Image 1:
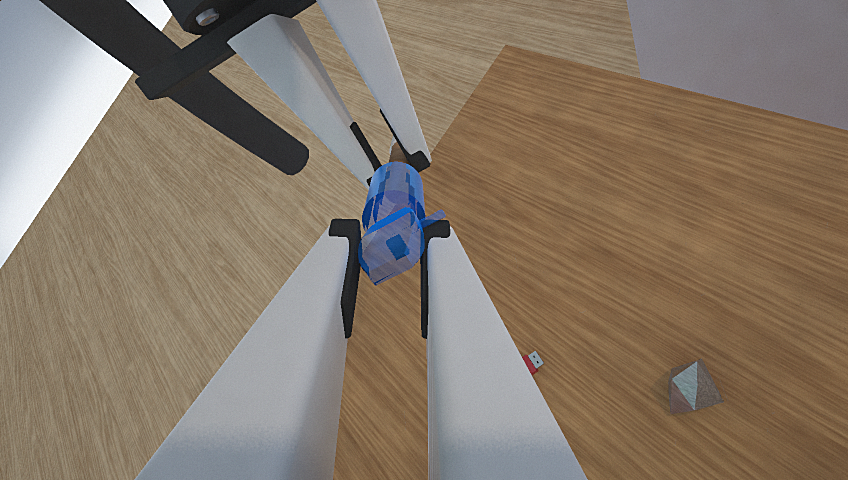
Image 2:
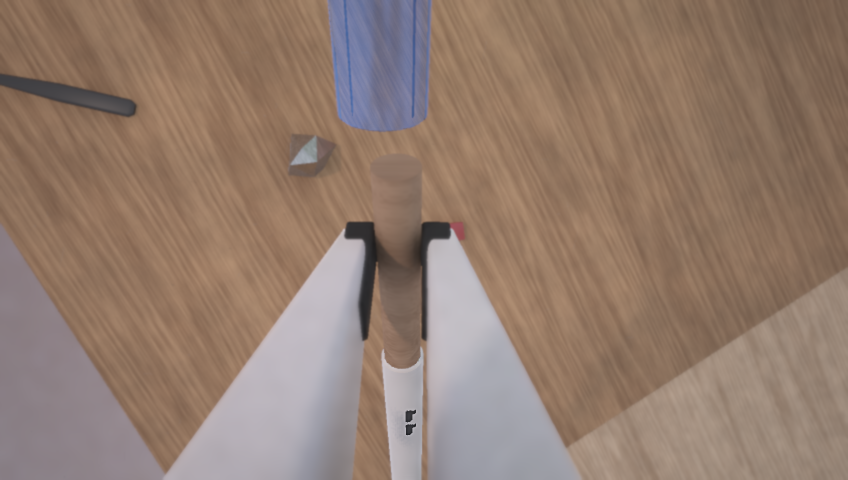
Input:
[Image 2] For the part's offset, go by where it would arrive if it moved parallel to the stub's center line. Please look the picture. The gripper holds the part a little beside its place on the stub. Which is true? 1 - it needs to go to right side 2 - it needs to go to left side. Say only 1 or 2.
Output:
1
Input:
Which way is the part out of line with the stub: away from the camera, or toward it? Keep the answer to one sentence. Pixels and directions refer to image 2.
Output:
It is out of line toward the camera.
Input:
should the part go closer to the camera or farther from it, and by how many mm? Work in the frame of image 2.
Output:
farther from the camera, 2.9 mm
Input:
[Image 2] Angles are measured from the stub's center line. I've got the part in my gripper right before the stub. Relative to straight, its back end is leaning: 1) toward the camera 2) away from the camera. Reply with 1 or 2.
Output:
2
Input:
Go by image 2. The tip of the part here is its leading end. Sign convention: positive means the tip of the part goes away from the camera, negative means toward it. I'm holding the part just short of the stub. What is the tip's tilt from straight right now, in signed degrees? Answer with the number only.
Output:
-3
